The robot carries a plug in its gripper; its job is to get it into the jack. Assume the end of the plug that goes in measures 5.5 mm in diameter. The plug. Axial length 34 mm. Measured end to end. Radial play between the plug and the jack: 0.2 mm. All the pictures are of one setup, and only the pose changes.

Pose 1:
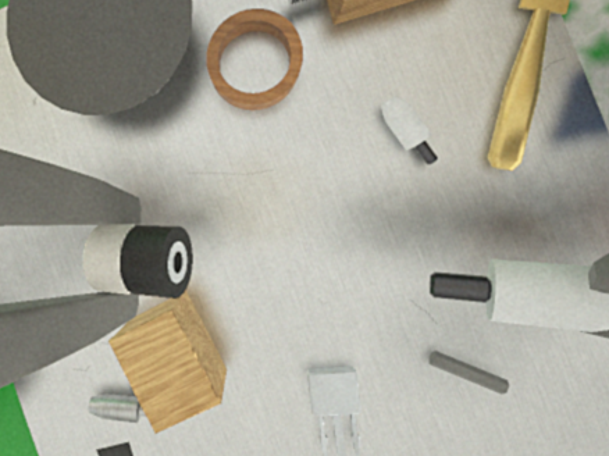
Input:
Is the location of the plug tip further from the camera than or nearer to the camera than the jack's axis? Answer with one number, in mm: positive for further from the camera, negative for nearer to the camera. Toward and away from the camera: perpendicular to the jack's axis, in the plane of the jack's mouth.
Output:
0.9
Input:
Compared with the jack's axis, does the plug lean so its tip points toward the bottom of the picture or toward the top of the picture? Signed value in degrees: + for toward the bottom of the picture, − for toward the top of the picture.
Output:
-1
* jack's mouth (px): (177, 262)
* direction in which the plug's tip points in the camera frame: [-0.91, -0.04, 0.41]

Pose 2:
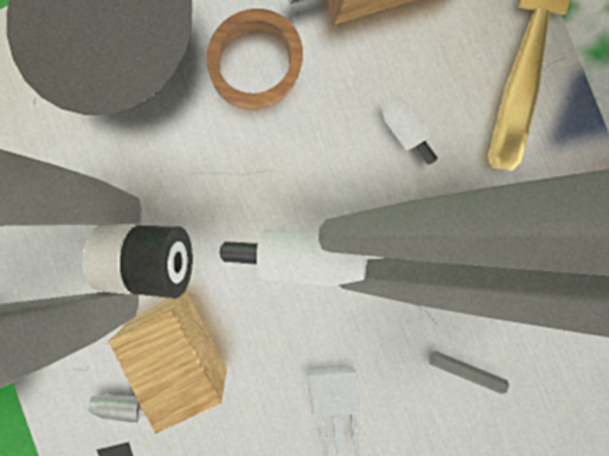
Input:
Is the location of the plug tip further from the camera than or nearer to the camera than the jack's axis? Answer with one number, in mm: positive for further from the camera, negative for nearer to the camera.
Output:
2.0
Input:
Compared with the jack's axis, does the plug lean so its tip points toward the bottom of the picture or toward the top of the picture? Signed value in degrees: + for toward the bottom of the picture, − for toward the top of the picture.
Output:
-1
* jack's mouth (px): (177, 262)
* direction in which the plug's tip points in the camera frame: [-0.90, -0.03, 0.44]

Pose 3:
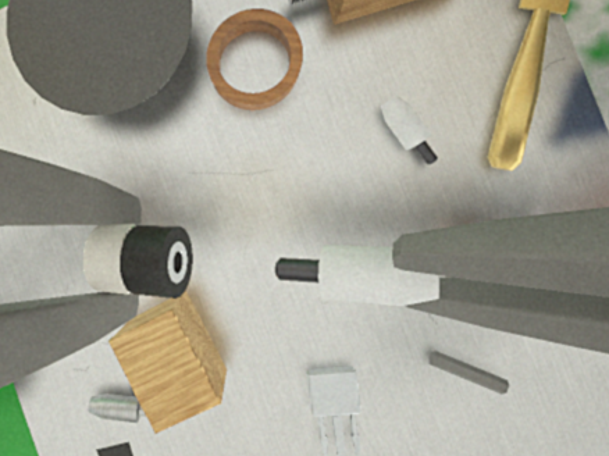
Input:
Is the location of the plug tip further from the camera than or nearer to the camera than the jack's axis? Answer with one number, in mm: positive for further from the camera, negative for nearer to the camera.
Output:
0.0
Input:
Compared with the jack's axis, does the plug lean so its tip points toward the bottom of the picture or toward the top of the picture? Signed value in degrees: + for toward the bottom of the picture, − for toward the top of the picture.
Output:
0
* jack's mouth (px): (177, 262)
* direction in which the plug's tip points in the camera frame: [-0.88, -0.01, 0.47]

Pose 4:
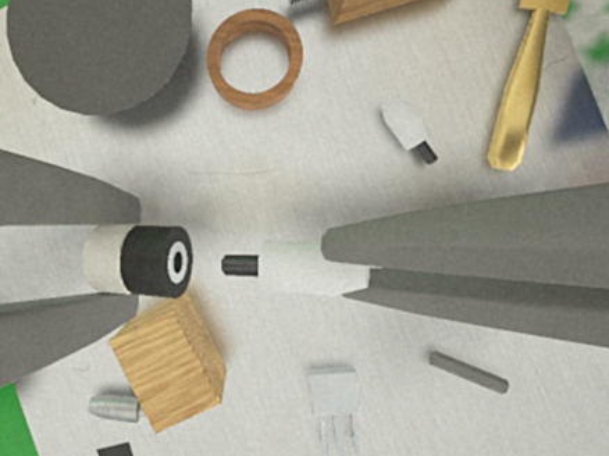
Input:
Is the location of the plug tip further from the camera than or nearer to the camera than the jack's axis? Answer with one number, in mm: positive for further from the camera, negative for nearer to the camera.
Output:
1.8
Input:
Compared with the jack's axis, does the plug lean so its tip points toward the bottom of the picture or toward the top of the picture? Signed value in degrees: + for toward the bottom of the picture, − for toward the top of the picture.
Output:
2
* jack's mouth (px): (177, 262)
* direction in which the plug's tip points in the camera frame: [-0.89, 0.02, 0.45]

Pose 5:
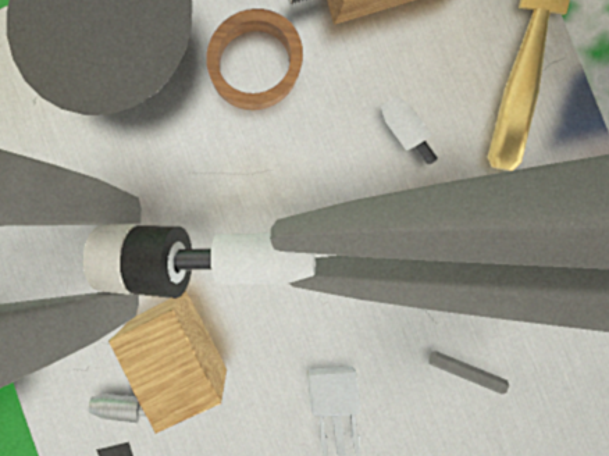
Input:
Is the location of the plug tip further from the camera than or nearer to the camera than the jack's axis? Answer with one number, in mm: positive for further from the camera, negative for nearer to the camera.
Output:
-1.6
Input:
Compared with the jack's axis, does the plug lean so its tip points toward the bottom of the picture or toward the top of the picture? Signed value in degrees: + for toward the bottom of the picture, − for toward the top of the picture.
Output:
4
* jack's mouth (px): (177, 262)
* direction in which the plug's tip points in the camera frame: [-0.93, 0.04, 0.35]

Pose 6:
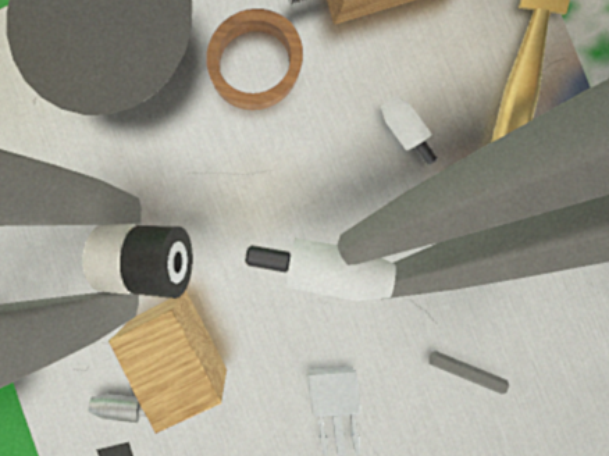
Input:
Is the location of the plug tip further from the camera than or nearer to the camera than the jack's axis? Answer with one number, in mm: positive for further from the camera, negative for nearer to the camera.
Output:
3.0
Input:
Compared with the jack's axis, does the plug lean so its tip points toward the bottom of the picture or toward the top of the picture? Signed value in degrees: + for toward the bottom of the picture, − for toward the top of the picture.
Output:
-7
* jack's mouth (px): (177, 262)
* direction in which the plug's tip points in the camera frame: [-0.95, -0.15, 0.27]

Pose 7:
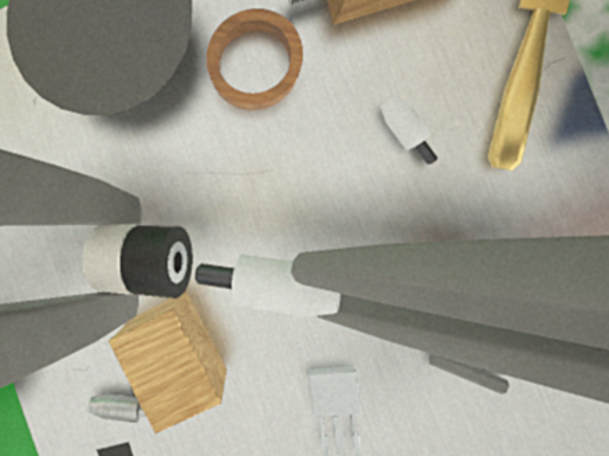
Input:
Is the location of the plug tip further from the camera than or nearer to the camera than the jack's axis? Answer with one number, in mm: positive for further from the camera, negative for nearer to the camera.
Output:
-1.8
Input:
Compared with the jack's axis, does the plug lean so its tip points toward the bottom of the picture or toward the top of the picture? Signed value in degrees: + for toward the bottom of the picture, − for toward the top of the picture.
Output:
-4
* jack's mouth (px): (177, 262)
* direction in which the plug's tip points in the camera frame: [-0.91, -0.10, 0.40]

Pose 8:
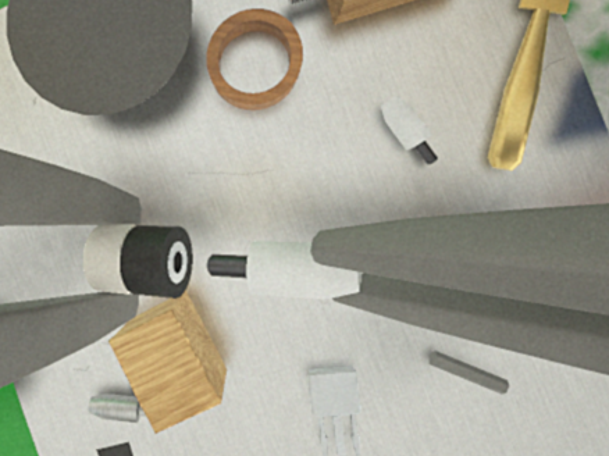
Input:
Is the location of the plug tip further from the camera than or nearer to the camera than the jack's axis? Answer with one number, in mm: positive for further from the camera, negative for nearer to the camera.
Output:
-5.5
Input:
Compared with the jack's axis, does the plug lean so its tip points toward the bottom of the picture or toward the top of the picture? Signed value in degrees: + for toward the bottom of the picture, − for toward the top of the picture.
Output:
1
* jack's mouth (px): (177, 262)
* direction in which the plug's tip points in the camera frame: [-0.91, -0.01, 0.40]
